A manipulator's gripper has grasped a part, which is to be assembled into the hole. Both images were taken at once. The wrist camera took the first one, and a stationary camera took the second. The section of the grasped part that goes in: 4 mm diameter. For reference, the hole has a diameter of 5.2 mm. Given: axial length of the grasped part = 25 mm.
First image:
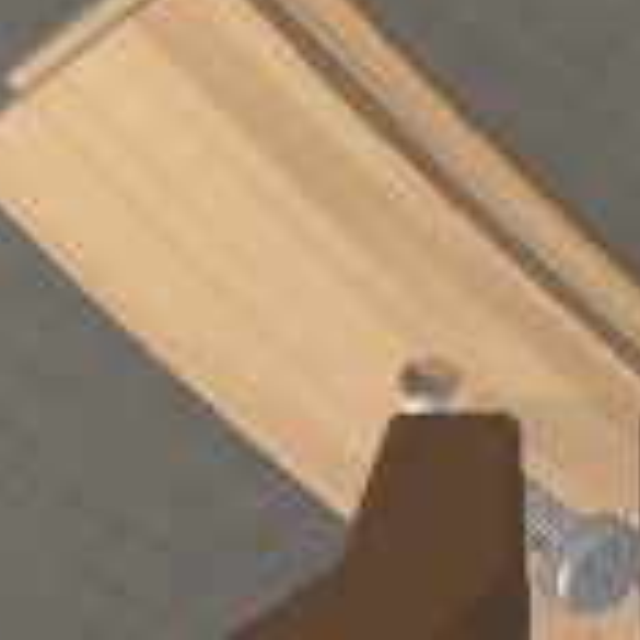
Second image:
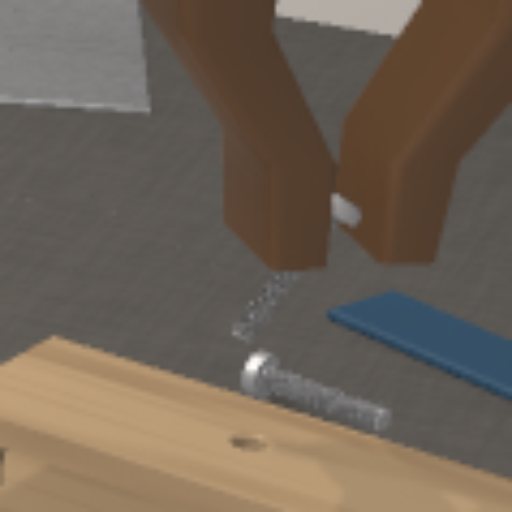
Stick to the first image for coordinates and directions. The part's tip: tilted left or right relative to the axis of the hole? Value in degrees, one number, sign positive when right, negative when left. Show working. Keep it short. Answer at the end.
Tip at (416, 412)
20 mm back along its center line: (564, 539)
If it were straight, that would be at (395, 582)
The difference has a component of 163.6 px right
At about 14.89 px/mm, that's 163.6 / 14.89 = 11.0 mm
Its back end leans asin(11.0 / 20) = 33° that way, so its tip points left
Answer: -33
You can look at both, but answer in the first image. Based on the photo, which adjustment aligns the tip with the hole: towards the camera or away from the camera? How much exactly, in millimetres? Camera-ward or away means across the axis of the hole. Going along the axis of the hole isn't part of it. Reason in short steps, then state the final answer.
The first image: tip at (416, 412), hole at (433, 384)
The second image: tip at (241, 337), hole at (250, 441)
Let g be the gap along the axis, d the offset away from the first image's camera, and s the offset to the right in the first image
s ≈ -1.1 mm
In the first image it looks 2.5 mm out along the axis: 0.61 g + 0.79 d = 2.5
In the second image it looks 15.0 mm out along the axis: 0.92 g - 0.39 d + 0.11 s = 15.0
Solving: g = 13.4 mm, d = -7.2 mm
Answer: 7.2 mm away
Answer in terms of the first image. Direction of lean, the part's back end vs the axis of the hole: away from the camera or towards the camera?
towards
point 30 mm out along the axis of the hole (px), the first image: (407, 618)
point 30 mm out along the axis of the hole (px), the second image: (272, 250)
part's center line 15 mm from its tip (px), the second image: (302, 253)
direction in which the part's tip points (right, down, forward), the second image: [-0.58, 0.81, 0.12]
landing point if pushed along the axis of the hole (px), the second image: (232, 421)
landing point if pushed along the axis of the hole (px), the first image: (428, 319)
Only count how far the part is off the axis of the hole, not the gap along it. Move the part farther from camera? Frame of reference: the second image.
No
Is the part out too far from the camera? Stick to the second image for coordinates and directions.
Yes
